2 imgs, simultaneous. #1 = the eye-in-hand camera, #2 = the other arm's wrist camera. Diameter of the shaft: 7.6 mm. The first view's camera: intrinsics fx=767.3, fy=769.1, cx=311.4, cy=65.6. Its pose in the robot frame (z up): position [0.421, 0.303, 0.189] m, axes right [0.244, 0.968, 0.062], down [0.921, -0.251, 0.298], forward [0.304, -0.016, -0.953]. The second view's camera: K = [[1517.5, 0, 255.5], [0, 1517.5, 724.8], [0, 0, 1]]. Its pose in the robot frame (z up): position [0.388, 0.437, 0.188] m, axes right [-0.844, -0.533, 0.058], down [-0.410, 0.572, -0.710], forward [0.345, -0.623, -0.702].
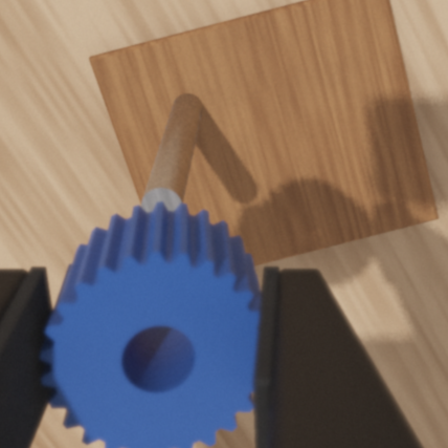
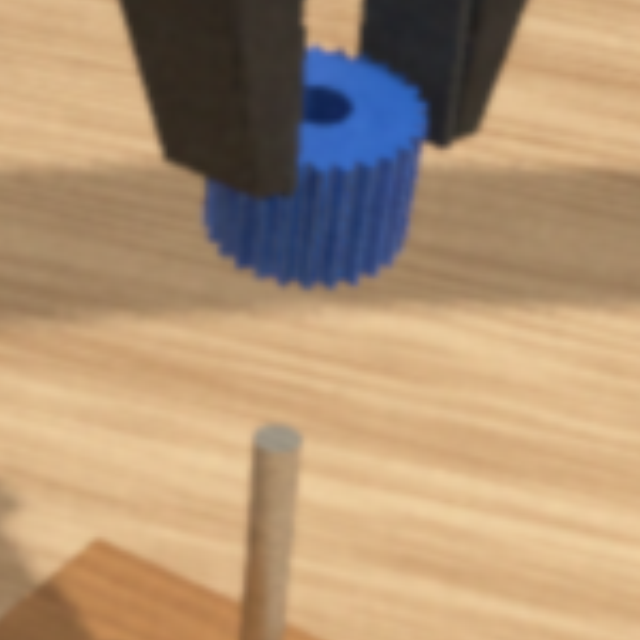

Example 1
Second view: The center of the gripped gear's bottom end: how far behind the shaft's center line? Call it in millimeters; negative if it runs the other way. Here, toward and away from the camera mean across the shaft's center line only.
-8.4
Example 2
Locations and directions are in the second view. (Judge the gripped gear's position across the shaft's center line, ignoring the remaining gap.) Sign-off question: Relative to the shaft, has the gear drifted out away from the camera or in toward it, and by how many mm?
In toward the camera, 8.4 mm
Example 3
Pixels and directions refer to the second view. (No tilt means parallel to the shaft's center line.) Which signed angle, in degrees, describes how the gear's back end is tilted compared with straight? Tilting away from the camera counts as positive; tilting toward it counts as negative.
-9.4°
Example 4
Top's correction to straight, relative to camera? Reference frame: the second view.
9.4° away from the camera.
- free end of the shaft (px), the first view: [161, 206]
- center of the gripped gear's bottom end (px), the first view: [162, 293]
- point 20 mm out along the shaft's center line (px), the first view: [146, 263]
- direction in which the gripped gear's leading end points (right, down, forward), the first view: [-0.16, -0.17, 0.97]
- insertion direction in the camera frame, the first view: [-0.06, -0.30, 0.95]
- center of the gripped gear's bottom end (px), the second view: [304, 224]
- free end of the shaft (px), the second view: [277, 437]
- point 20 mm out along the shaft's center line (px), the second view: [287, 319]
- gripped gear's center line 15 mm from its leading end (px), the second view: [316, 119]
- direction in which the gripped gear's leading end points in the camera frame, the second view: [-0.07, 0.58, 0.81]
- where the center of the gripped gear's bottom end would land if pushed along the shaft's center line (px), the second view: [283, 470]
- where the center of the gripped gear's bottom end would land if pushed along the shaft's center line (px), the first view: [188, 173]
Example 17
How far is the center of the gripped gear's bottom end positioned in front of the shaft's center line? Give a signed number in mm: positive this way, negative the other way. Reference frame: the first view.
7.8
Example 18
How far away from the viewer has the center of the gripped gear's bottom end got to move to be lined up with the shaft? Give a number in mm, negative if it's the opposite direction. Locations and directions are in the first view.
7.8
